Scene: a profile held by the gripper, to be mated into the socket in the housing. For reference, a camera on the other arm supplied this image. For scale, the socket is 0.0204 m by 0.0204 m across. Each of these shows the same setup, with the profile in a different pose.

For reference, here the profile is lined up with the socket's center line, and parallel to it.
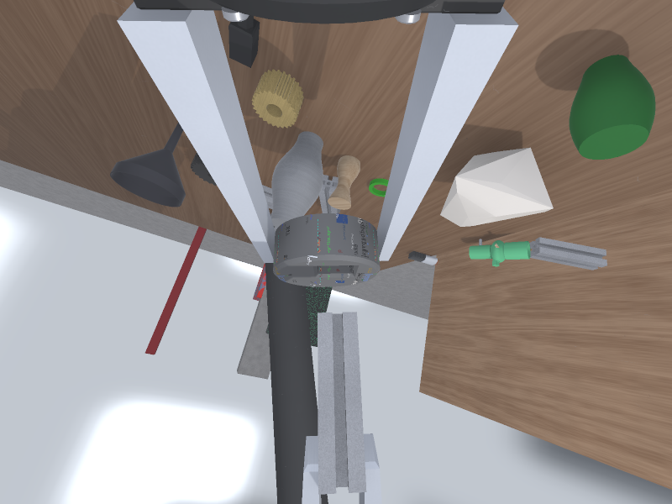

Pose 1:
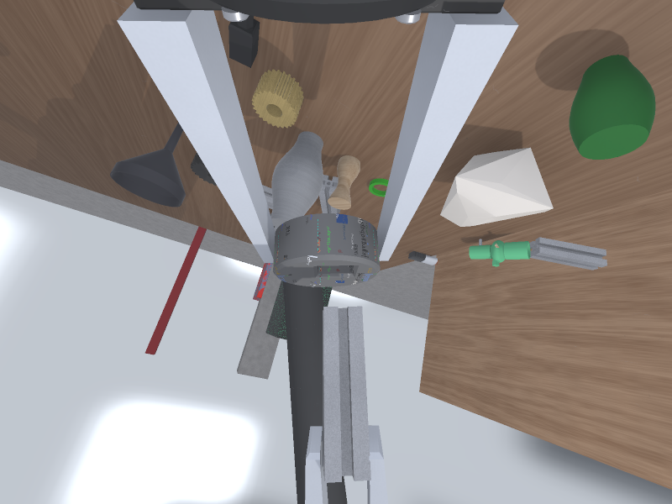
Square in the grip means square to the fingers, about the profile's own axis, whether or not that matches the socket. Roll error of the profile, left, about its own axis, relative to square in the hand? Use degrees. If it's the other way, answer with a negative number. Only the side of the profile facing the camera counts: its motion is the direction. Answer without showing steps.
-7
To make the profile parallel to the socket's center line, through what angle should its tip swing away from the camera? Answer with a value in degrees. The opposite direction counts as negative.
1
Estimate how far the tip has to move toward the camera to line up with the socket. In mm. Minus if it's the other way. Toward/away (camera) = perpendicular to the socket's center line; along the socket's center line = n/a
1.5
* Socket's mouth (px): [335, 272]

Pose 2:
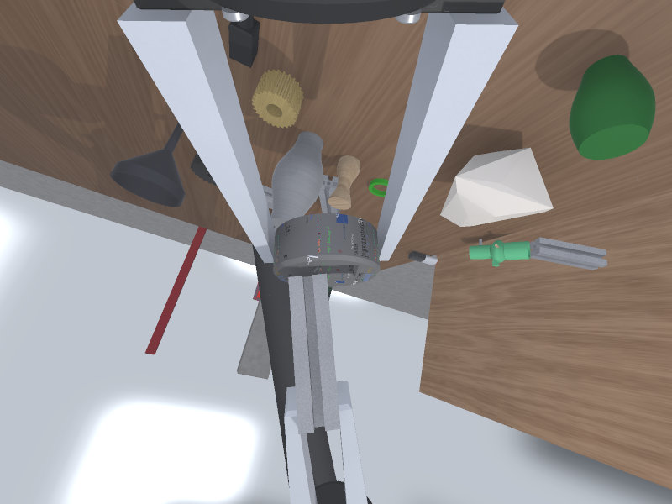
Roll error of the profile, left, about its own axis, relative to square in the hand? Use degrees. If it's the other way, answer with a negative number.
0
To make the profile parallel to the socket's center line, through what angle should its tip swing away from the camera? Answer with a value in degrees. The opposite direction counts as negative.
9
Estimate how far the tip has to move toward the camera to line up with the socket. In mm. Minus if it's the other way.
-1.7
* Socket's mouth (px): [335, 272]

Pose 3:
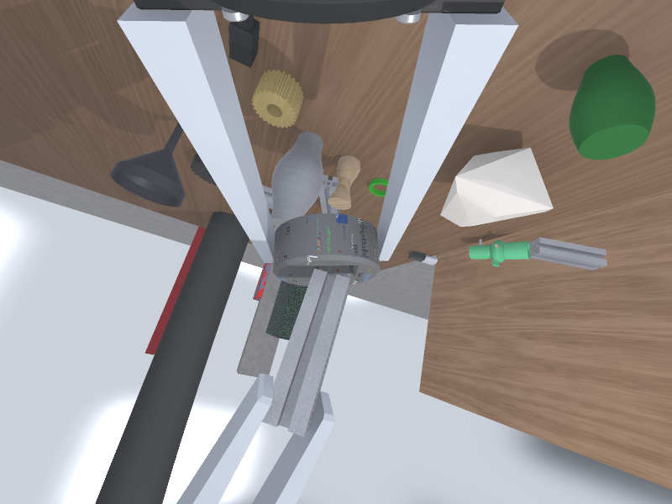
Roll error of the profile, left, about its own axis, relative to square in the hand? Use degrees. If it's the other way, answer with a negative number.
27
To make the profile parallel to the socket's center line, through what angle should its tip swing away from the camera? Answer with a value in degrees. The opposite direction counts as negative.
-4
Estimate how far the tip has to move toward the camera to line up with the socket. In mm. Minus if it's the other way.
0.7
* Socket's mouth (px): [335, 272]

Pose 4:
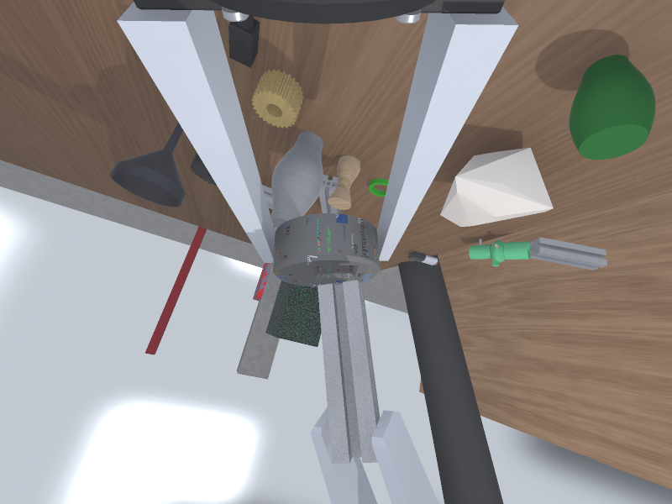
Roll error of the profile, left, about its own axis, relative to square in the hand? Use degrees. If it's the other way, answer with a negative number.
-23
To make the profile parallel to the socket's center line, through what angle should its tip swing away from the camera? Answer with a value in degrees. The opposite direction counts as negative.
2
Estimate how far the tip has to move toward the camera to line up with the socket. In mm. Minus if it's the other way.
-11.5
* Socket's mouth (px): [335, 272]

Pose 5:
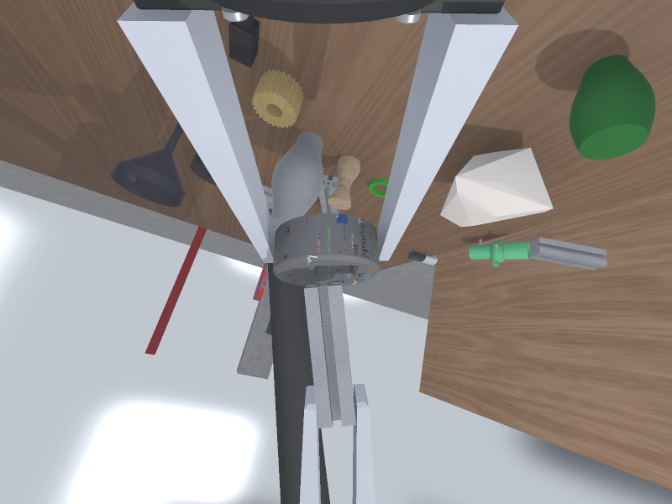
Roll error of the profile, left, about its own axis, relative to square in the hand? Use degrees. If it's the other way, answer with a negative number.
3
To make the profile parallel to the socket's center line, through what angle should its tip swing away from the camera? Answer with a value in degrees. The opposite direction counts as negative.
20
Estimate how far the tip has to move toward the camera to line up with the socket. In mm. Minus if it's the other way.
0.4
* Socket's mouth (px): [335, 272]

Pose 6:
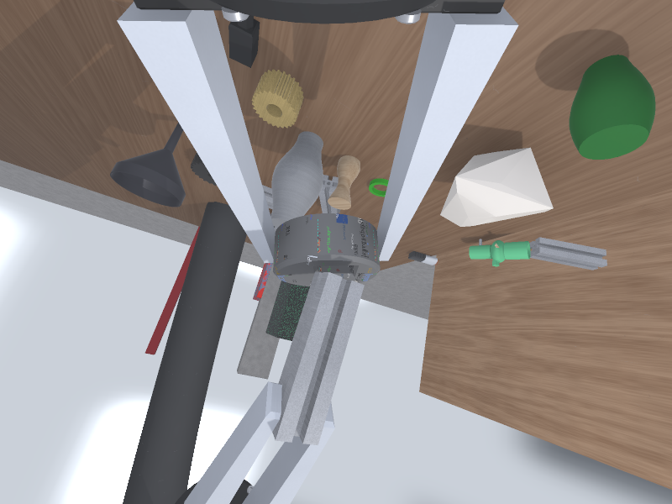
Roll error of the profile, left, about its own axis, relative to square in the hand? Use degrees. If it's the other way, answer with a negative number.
-2
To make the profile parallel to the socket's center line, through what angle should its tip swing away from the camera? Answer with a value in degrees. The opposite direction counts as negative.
8
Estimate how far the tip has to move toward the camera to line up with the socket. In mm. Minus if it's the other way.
-13.9
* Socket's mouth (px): [335, 272]

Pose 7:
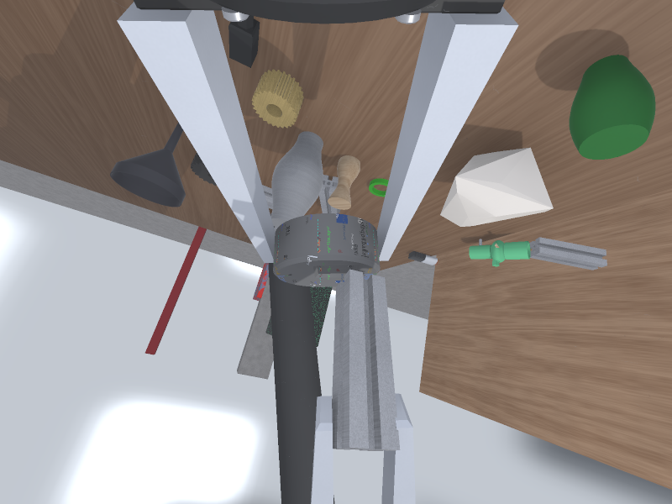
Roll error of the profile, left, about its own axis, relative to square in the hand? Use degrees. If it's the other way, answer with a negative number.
-19
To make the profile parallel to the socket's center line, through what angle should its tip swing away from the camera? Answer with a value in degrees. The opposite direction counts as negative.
-17
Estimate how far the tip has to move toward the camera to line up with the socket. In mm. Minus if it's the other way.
-4.4
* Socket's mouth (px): [335, 272]
